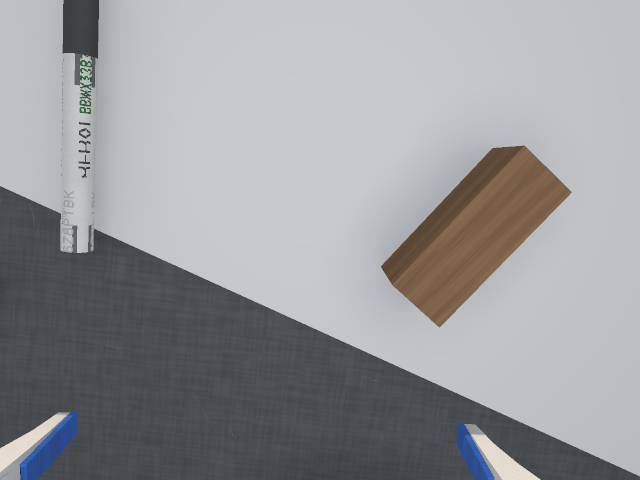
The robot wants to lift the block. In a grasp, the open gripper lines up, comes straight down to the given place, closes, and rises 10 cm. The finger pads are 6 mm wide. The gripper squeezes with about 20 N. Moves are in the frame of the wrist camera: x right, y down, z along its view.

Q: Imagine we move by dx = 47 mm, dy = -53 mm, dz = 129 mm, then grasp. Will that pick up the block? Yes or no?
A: No

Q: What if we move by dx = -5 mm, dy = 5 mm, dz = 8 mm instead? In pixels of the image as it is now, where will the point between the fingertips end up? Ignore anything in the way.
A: (255, 436)

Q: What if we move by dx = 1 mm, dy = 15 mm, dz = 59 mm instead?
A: (287, 409)

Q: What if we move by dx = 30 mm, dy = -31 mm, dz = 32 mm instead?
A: (368, 297)

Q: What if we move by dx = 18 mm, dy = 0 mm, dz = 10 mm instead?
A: (334, 415)

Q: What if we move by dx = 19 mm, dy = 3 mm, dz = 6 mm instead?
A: (339, 432)

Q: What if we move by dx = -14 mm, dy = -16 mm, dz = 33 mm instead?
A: (235, 341)
